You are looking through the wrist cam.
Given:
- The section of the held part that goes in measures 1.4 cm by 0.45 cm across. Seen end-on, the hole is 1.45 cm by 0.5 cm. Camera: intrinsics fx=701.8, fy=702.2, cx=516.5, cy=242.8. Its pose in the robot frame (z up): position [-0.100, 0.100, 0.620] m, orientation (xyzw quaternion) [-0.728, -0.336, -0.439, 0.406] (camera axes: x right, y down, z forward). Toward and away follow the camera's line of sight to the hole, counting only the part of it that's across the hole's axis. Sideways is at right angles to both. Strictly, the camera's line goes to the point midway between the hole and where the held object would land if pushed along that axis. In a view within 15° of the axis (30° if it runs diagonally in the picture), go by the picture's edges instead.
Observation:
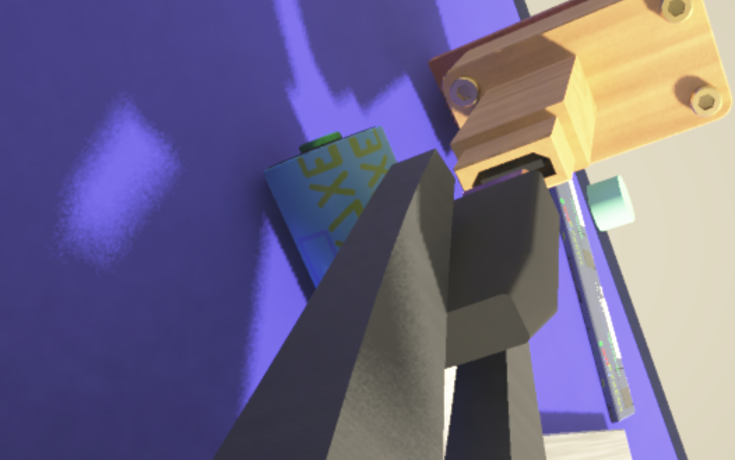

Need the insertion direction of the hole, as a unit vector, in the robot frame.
[0.00, 1.00, 0.00]

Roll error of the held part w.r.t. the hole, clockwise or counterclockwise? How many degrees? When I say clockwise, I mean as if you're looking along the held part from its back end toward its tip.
0.0 deg

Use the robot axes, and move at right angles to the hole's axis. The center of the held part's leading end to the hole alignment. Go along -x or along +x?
+x

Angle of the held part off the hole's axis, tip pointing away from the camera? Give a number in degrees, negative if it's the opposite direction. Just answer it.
2.9

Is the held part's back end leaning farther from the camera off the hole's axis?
No

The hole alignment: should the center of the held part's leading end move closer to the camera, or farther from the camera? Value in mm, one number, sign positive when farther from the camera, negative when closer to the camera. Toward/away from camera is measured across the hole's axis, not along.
1

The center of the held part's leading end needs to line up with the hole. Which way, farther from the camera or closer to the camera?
Farther

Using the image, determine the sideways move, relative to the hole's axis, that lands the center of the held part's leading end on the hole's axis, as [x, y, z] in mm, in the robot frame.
[1.1, 0.0, 0.0]

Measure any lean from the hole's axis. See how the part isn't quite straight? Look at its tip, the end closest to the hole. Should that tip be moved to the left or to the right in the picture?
Right

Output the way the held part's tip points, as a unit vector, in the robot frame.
[0.00, 1.00, -0.08]

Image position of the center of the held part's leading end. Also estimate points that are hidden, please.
[499, 192]

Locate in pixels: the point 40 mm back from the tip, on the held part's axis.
[466, 331]

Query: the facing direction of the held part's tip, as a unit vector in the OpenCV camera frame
[0.06, -0.42, 0.90]

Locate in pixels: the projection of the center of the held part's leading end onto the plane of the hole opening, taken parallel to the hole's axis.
[508, 169]

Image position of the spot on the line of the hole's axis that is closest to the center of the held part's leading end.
[502, 198]

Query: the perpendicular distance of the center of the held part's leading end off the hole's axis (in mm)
1 mm
